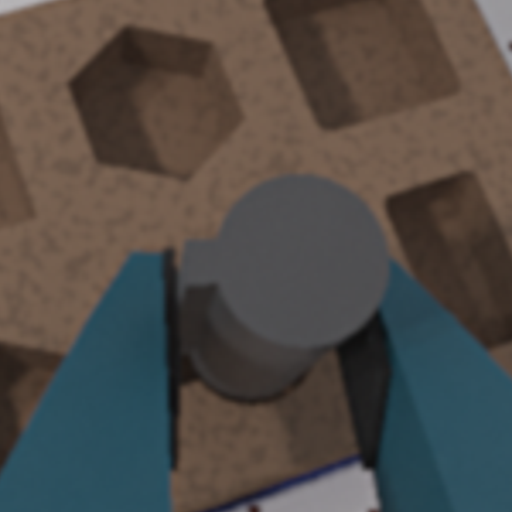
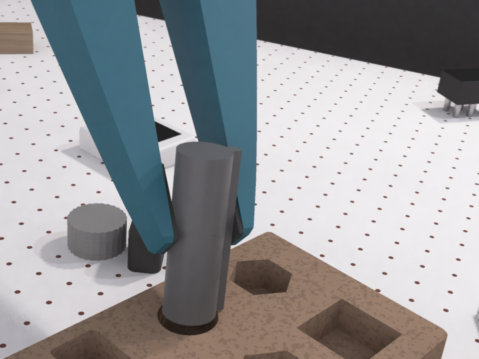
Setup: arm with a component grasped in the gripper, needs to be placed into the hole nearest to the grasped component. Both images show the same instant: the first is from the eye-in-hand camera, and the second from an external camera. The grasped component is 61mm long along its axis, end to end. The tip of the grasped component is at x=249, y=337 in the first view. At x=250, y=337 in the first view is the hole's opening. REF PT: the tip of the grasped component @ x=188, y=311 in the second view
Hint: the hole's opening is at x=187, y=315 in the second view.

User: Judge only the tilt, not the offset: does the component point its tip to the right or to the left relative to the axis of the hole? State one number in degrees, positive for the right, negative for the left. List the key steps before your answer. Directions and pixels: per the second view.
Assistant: Tip at x=188, y=311
50 mm back along its center line: x=201, y=181
If it were straight, that would be at x=198, y=189
The difference has a component of 2.6 px to the right
At about 3.01 px/mm, that's 2.6 / 3.01 = 0.9 mm
Its top leans asin(0.9 / 50) = 1° that way, so its tip points to the left
Final answer: -1
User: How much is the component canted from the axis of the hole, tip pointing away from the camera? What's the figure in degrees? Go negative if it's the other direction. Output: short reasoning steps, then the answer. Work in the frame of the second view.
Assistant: If it were straight, the component would be seen about 53° from end-on
It's seen about 60° from end-on
Its top leans 60 - 53 = 7° further from the camera, so its tip points nearer to the camera
Final answer: -7
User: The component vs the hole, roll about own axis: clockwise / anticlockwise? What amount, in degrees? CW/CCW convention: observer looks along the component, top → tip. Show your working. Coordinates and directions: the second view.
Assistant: Across its tip, its midline runs from x=160, y=316 to x=216, y=306
Matched to the hole, that would run from x=165, y=321 to x=210, y=302
So it's rolled about 18° clockwise
Final answer: 18 degrees clockwise
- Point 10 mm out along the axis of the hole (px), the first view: x=261, y=321
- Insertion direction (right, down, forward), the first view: [-0.10, 0.31, 0.95]
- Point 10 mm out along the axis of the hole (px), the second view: x=189, y=293
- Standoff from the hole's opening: 1.4 mm
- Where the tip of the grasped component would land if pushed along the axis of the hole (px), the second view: x=188, y=314
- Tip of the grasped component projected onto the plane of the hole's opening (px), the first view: x=247, y=340
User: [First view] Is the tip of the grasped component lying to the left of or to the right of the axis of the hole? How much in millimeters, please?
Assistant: 0.5 mm left
